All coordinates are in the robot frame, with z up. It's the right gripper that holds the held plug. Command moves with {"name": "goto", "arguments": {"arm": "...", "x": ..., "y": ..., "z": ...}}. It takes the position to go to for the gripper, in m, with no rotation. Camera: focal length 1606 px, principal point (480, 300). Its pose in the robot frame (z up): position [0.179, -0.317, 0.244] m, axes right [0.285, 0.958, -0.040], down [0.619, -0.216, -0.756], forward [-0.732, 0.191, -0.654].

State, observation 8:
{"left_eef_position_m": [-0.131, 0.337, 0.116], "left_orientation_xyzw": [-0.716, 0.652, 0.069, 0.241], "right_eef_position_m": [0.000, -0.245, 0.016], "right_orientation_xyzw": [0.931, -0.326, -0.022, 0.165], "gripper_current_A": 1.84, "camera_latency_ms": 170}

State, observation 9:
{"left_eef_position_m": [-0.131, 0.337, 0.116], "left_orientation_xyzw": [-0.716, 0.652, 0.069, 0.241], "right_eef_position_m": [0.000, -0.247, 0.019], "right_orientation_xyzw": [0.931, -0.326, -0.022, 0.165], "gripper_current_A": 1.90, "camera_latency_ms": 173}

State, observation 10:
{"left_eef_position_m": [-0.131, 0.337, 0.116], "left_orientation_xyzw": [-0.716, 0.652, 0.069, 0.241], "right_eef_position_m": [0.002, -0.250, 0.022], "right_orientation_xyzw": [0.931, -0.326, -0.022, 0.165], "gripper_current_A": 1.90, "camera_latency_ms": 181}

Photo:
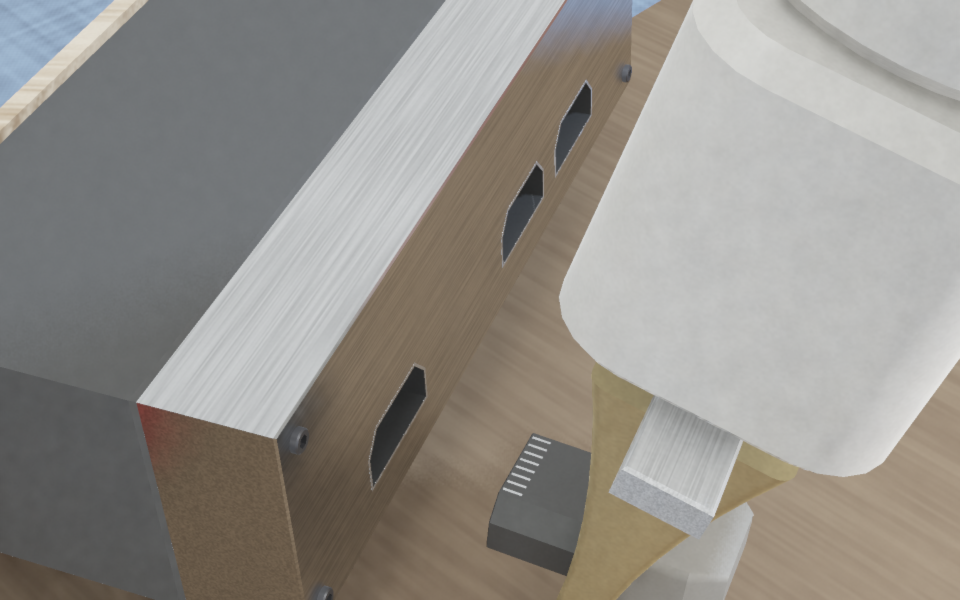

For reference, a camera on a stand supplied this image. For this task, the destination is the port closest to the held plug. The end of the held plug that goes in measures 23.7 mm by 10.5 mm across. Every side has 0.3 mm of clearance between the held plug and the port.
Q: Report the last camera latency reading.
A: 181 ms
